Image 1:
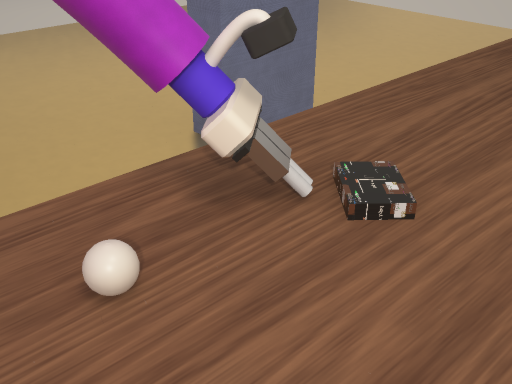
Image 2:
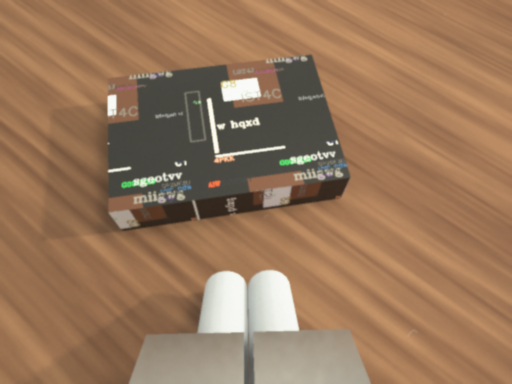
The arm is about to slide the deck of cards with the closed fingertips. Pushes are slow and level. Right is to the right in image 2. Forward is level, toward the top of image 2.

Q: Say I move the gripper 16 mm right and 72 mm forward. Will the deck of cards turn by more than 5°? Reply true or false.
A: true
